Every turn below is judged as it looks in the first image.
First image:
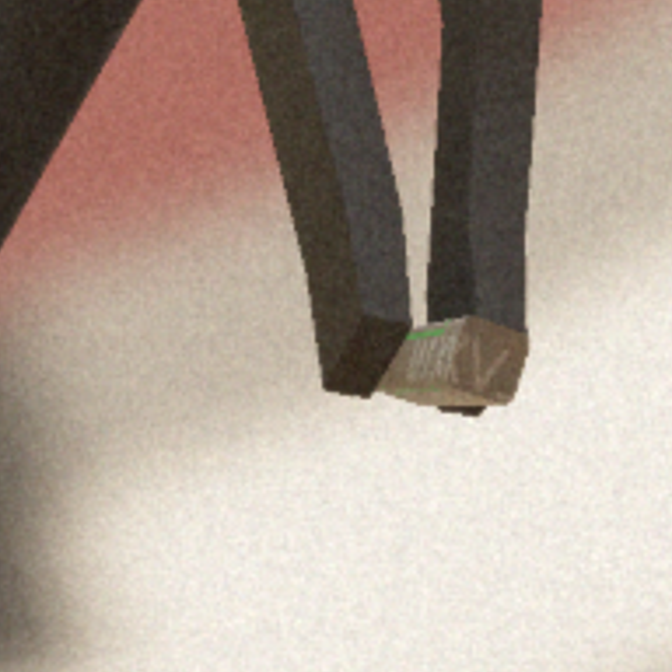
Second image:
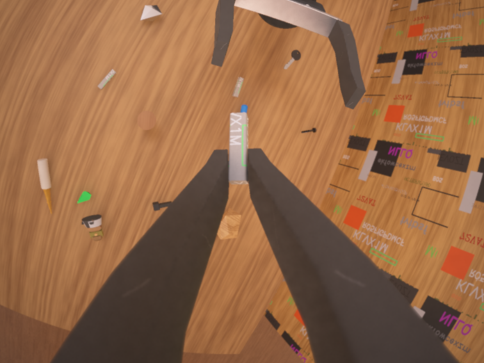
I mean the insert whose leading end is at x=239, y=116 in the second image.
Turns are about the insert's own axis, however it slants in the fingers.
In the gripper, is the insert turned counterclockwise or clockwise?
clockwise
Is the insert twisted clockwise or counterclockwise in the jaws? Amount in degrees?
clockwise, 9°
